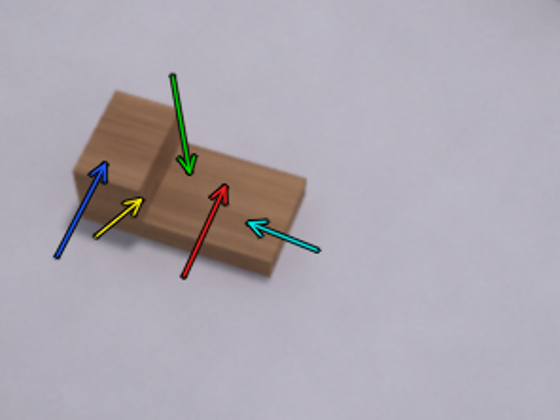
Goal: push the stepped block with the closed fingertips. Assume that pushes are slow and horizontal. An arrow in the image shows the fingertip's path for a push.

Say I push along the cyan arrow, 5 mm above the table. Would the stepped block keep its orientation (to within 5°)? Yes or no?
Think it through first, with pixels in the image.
The push goes from [317, 250] to [249, 223].
In the image, it goes mostly left.
The center of mass is at [169, 182]. Projected to the push's height, it's at [170, 193].
The push's line passes through the center of mass.
Pushing left, through the center of mass, slides it with almost no turn.
Answer: Yes
